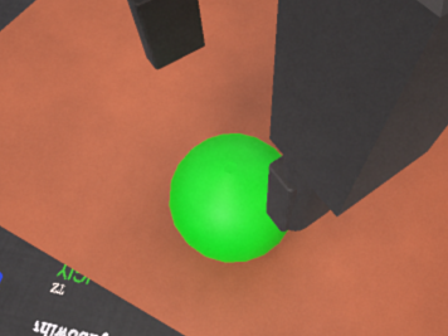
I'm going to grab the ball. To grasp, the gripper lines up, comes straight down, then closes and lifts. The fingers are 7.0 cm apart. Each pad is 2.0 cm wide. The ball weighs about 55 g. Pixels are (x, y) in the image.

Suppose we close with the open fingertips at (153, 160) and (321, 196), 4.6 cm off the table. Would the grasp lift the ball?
No
